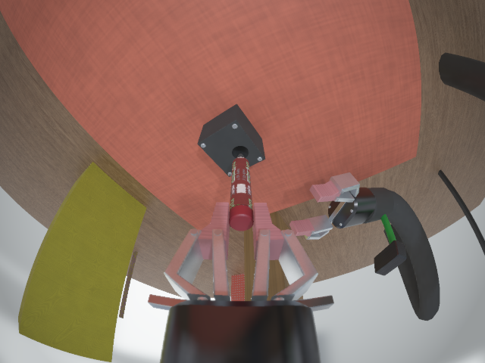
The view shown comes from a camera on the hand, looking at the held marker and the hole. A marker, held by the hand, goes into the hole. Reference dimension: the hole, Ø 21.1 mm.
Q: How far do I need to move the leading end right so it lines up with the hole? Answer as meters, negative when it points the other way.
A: 0.000

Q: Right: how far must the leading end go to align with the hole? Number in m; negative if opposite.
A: 0.000

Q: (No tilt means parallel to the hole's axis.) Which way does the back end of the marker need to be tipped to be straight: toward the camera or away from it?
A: The back end needs to be tipped away from the camera.

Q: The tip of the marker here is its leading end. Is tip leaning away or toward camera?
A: away

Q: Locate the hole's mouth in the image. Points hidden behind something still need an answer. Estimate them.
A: [240, 152]

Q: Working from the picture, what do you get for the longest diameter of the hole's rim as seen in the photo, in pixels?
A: 17

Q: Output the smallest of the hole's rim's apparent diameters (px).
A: 13

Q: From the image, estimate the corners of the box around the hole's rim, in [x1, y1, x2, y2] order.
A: [231, 145, 248, 159]

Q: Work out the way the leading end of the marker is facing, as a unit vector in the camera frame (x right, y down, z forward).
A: [-0.01, -0.57, 0.82]

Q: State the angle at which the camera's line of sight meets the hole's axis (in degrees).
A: 36

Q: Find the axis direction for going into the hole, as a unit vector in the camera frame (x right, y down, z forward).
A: [-0.01, -0.71, 0.71]

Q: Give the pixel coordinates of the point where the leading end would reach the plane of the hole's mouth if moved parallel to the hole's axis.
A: [240, 152]

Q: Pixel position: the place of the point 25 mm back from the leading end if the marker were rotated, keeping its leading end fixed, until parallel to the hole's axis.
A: [240, 165]
